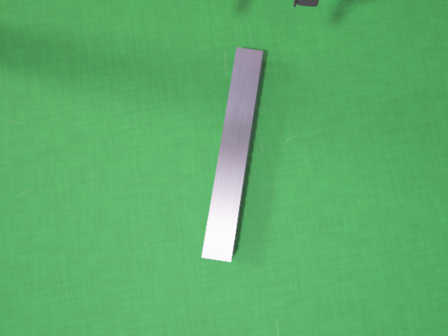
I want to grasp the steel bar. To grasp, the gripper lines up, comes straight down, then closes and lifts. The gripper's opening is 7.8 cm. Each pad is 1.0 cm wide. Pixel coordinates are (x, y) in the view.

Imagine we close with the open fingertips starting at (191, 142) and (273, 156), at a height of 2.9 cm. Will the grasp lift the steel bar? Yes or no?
No
